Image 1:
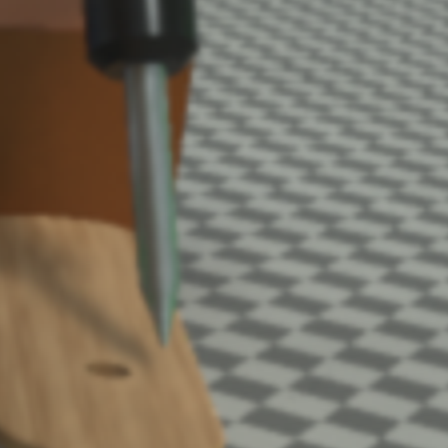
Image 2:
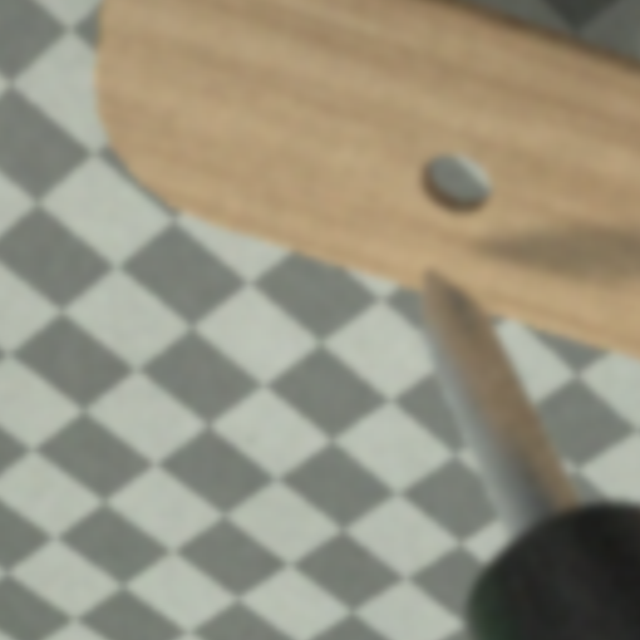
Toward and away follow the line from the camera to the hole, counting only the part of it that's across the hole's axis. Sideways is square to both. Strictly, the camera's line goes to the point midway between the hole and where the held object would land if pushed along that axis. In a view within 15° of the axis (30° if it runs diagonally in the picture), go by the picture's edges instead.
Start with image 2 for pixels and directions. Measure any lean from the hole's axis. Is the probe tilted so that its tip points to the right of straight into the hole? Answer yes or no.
no

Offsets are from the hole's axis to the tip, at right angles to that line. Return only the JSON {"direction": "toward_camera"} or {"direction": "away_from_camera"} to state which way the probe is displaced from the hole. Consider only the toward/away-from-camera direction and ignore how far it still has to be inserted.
{"direction": "away_from_camera"}
